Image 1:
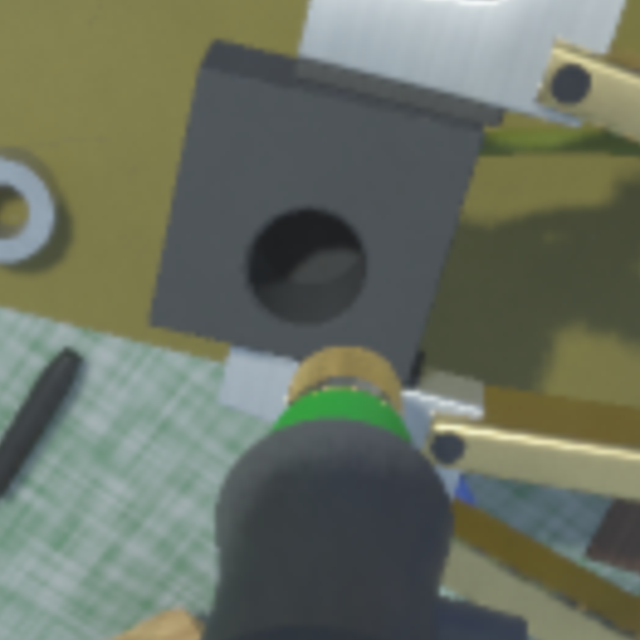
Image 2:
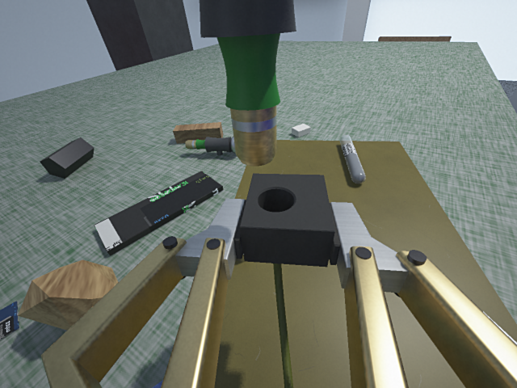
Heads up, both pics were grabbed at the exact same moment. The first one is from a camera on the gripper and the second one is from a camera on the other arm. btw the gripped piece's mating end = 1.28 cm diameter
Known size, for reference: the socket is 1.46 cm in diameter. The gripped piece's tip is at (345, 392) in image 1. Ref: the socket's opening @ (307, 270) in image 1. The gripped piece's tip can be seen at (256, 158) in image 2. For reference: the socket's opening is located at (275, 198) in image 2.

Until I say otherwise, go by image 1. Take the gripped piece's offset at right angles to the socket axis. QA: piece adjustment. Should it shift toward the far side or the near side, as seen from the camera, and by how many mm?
Near side, 6.7 mm
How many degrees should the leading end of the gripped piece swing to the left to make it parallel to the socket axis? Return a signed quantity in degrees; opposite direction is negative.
+1
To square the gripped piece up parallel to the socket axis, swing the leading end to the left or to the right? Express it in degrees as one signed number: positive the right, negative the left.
-1
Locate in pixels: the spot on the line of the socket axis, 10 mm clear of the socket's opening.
(303, 297)
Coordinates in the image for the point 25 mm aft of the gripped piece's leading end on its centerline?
(335, 492)
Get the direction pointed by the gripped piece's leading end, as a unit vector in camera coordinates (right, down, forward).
[0.15, -0.52, 0.84]
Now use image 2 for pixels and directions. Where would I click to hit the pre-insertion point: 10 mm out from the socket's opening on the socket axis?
(275, 177)
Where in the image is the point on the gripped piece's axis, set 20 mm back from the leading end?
(252, 90)
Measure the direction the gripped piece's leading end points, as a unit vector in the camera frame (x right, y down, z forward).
[0.05, 0.81, 0.59]
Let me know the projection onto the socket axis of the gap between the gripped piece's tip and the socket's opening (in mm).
21.7 mm
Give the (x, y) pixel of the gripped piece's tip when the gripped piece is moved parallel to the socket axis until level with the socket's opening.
(259, 209)
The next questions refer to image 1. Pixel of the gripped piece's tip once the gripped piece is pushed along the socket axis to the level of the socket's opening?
(347, 325)
